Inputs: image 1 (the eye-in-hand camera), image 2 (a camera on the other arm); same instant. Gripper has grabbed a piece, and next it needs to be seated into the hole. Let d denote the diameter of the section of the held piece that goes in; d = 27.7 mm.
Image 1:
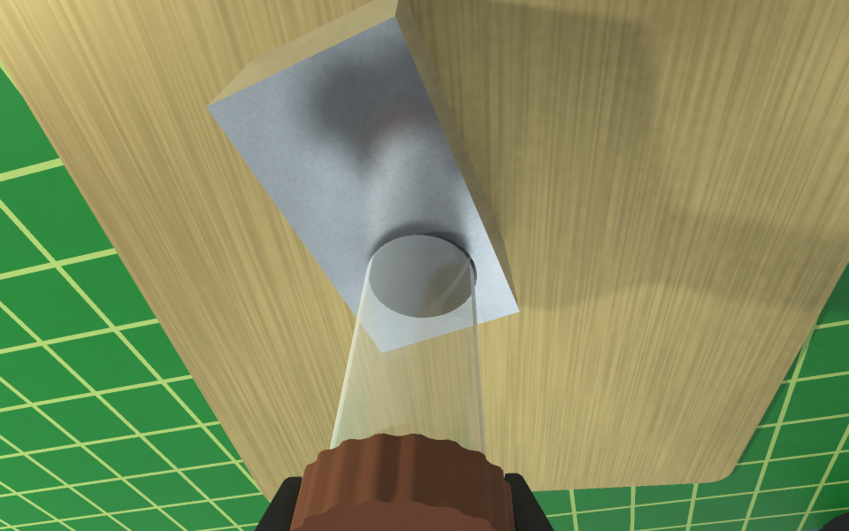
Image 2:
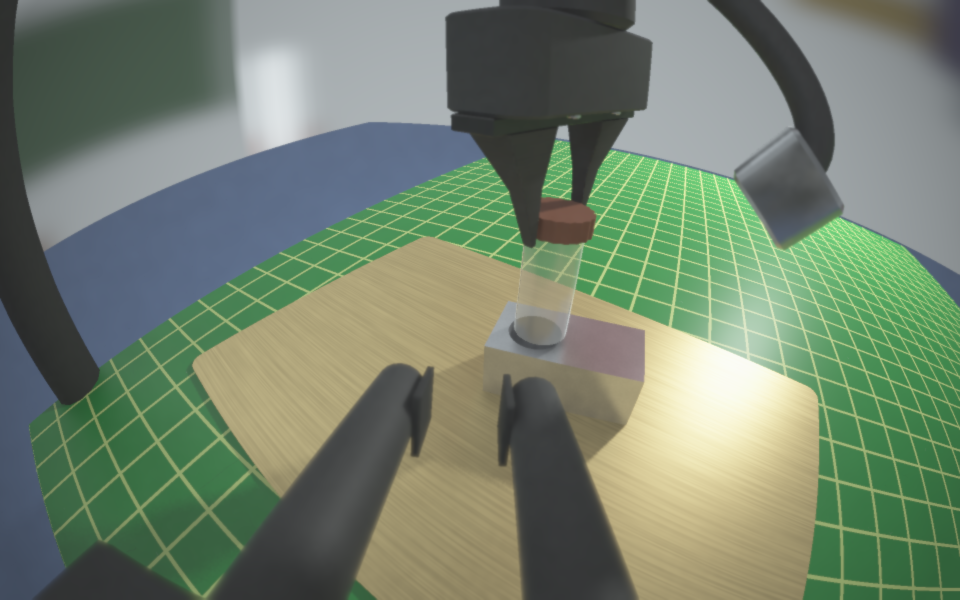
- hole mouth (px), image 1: (422, 278)
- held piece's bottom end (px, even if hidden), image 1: (420, 277)
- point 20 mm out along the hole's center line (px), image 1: (422, 333)
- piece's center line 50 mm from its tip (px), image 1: (408, 453)
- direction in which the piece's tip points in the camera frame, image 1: [0.03, -0.61, 0.79]
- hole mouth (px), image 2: (535, 331)
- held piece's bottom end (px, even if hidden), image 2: (539, 330)
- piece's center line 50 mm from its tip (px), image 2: (553, 243)
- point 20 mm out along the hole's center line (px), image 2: (539, 300)
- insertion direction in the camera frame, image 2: [-0.02, 0.83, 0.56]
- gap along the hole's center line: 2 mm
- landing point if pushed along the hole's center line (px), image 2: (539, 333)
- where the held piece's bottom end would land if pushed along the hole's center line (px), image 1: (420, 272)
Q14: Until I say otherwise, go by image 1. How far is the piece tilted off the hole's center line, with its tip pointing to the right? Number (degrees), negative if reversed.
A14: +2
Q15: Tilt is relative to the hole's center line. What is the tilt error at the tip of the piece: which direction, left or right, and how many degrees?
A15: Right, 2°
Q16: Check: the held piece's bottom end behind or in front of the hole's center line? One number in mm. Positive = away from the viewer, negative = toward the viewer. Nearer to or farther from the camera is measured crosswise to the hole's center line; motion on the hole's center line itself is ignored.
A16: -2
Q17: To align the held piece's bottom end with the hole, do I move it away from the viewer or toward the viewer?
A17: away
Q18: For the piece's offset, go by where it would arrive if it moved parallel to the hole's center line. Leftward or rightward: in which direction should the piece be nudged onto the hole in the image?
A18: Rightward
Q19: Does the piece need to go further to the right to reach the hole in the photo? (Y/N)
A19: Y
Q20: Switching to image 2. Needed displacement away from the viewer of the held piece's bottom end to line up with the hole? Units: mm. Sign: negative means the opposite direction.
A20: +1
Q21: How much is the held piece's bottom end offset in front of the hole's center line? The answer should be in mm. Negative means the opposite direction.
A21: +1
